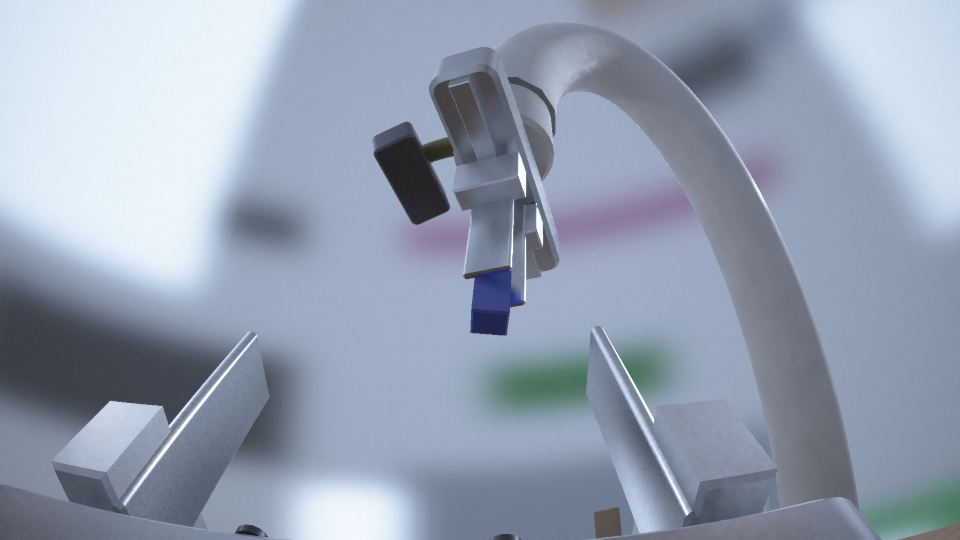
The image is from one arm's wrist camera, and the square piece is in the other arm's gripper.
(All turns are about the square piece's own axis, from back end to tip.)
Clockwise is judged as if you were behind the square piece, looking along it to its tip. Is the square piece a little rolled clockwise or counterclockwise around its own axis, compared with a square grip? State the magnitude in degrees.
counterclockwise, 21°

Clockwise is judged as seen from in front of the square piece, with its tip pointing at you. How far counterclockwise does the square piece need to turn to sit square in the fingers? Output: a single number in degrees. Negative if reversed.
21

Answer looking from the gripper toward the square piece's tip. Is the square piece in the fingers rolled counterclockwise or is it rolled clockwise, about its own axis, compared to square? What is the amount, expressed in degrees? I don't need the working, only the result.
counterclockwise, 21°
